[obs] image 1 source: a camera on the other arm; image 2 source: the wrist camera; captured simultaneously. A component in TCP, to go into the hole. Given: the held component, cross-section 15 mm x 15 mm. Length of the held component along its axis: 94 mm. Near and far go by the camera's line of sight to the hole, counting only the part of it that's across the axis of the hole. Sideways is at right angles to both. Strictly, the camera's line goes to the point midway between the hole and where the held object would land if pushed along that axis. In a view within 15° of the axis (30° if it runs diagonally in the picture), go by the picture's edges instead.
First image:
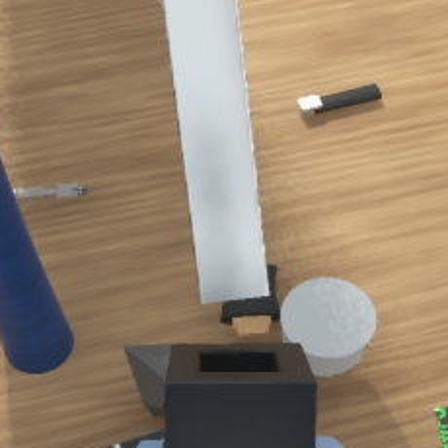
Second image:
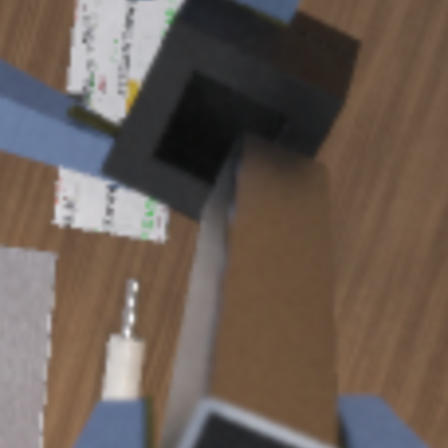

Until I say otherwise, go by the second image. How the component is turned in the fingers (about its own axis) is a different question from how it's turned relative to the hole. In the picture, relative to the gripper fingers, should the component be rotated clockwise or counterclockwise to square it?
It should be rotated counterclockwise.
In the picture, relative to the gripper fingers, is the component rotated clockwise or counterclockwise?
It's rotated clockwise.
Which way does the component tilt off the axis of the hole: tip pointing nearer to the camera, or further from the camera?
Further
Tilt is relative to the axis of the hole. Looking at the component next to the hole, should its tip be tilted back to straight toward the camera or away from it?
Its tip should be tilted back toward the camera.
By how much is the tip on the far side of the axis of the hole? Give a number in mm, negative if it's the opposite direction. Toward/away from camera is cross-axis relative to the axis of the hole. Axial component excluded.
0.0
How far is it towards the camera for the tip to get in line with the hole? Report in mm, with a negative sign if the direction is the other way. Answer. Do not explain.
0.0
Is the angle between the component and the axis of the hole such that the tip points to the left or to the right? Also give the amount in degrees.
4° left
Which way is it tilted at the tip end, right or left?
left
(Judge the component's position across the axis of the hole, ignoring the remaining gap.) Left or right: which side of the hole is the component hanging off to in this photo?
right
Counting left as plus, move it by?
9.6 mm
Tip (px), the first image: [233, 294]
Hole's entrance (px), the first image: [238, 360]
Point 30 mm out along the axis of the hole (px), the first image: [238, 218]
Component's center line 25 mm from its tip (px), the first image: [219, 179]
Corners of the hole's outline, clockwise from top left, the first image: [201, 350], [273, 350], [279, 371], [200, 371]
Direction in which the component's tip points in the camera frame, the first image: [0.11, 0.97, 0.20]
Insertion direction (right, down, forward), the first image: [0.00, 0.97, 0.26]
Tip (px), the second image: [266, 190]
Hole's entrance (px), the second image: [219, 139]
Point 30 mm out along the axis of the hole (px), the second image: [187, 213]
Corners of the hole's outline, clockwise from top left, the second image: [194, 73], [287, 119], [243, 203], [153, 158]
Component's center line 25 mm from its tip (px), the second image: [261, 246]
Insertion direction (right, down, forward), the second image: [0.13, -0.40, 0.91]
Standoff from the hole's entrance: 12.2 mm
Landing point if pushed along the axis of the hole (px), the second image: [276, 161]
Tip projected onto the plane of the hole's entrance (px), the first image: [233, 348]
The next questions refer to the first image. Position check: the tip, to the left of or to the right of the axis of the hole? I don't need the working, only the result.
Left
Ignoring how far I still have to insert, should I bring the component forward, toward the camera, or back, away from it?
I should bring it forward.
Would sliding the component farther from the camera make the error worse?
Yes
